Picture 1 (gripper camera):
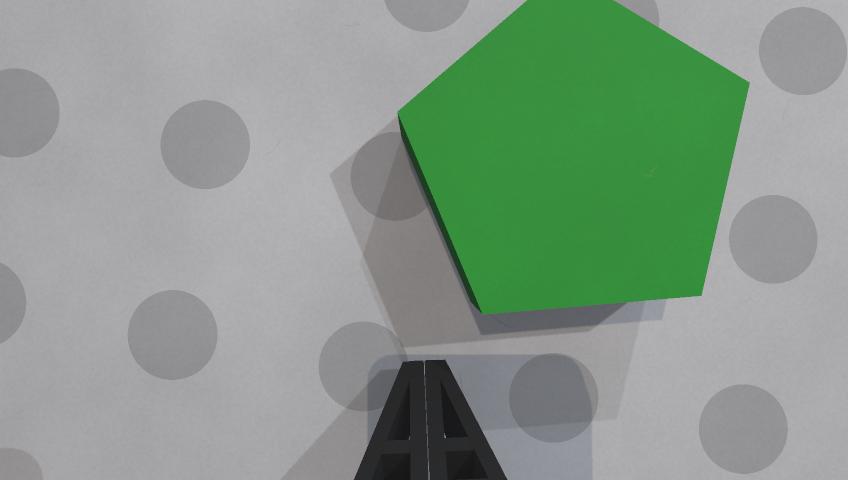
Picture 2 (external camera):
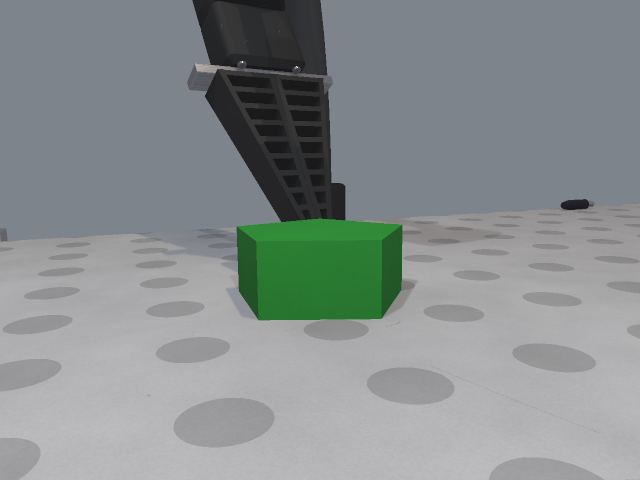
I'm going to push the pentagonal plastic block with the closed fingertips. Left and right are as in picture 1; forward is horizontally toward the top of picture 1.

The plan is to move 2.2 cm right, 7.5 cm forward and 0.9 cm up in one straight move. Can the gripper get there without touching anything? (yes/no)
no
